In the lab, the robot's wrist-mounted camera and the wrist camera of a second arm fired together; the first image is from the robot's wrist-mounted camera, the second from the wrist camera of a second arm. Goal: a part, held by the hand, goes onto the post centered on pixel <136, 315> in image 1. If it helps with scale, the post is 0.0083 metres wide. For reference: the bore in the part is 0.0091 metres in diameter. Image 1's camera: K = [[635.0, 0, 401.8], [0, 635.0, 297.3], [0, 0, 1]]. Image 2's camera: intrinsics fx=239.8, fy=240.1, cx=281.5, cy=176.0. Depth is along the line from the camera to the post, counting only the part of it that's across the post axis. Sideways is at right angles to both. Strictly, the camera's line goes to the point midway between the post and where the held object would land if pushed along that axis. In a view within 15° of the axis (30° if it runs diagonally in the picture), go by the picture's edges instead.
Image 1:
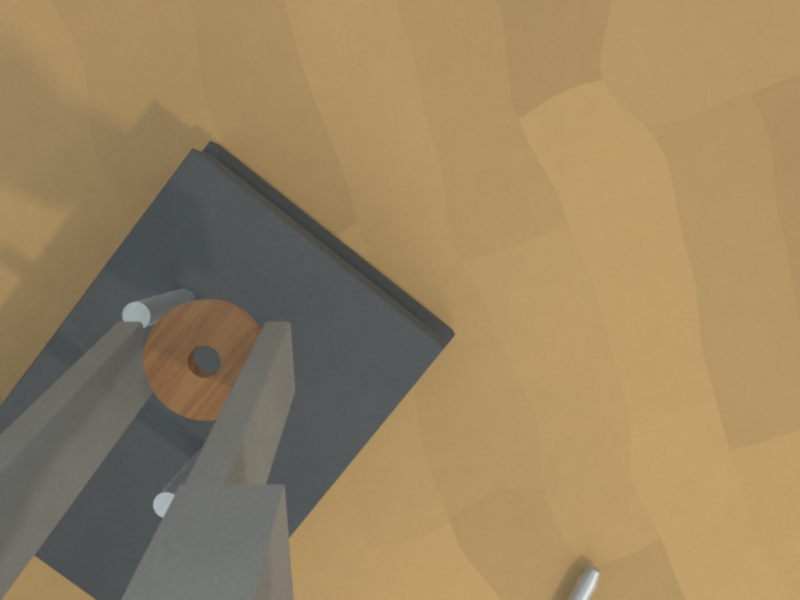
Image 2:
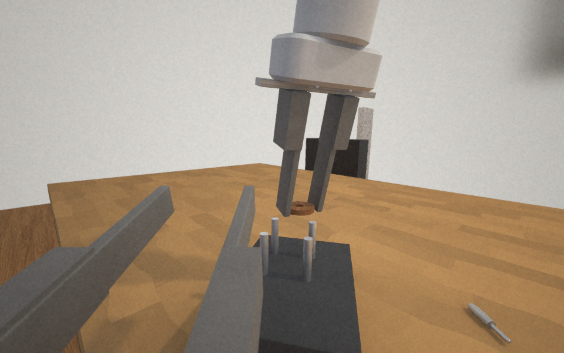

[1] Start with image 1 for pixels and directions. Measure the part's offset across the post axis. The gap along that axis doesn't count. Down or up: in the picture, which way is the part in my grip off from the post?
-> down
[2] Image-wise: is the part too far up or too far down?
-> Too far down
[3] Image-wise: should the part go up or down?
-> Up
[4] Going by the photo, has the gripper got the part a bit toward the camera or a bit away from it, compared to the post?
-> A bit toward the camera, 17.5 mm.
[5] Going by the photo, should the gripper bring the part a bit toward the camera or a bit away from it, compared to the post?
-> A bit away from the camera, 17.5 mm.
